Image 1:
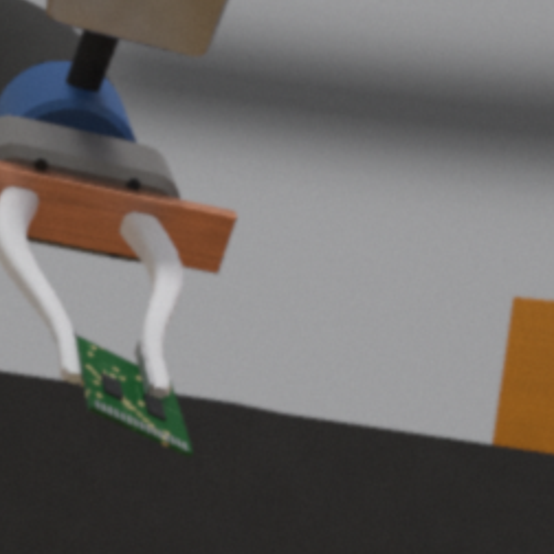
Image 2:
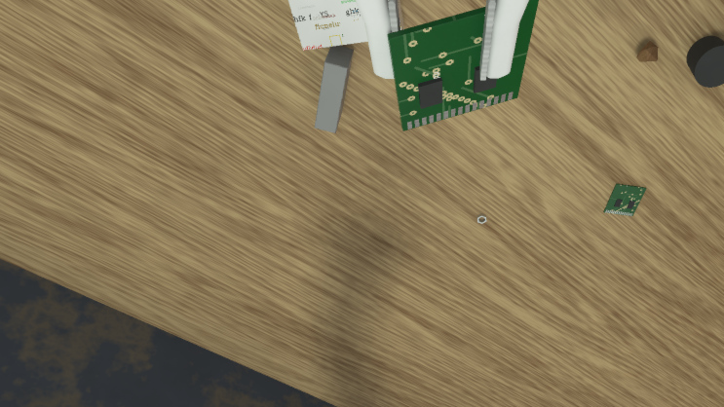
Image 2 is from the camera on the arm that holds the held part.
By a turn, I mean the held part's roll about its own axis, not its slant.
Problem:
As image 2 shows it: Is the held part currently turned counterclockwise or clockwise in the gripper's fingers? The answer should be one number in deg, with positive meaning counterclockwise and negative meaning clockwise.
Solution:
+18

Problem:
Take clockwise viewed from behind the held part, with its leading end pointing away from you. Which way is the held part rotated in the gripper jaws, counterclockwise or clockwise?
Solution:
counterclockwise
